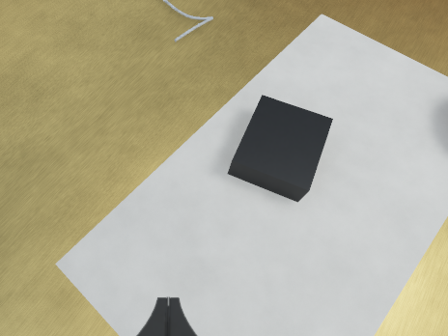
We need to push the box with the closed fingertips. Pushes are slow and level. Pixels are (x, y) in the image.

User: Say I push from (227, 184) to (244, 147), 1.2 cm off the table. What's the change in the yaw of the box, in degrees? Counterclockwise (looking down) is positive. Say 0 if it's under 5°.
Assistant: -20
